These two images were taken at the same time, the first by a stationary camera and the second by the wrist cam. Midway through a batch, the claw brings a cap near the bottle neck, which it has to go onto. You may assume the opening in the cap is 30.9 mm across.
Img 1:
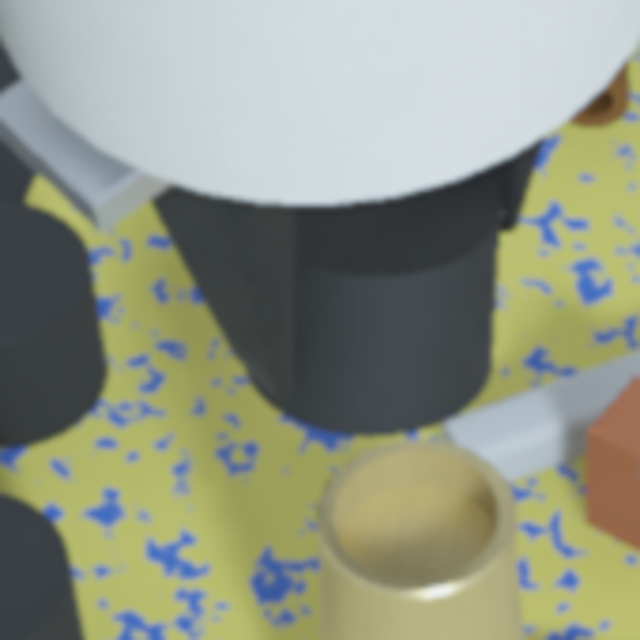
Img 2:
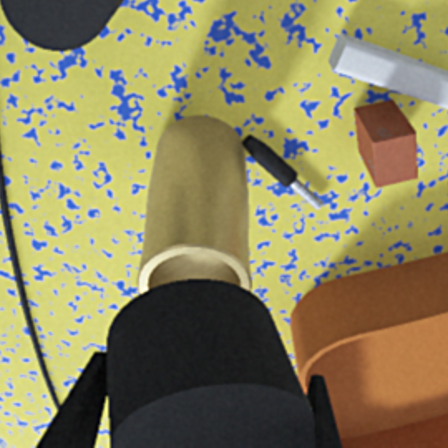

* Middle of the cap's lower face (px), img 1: (368, 359)
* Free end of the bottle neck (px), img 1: (416, 513)
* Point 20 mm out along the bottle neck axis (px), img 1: (412, 427)
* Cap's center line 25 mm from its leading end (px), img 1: (371, 216)
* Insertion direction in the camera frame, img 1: [0.00, 0.62, 0.79]
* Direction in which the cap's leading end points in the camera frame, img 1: [-0.05, 0.75, 0.66]
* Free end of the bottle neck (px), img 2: (194, 288)
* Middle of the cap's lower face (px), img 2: (191, 342)
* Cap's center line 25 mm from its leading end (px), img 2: (212, 434)
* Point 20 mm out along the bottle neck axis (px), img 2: (192, 346)
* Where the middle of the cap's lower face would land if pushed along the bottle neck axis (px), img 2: (194, 261)
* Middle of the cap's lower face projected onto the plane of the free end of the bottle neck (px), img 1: (375, 476)
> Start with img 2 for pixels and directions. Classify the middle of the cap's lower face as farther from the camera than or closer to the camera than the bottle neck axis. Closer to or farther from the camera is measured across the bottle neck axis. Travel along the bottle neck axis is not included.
Closer
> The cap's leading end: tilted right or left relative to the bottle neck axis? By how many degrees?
Left, 9°
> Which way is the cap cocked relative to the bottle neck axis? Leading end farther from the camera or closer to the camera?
Farther
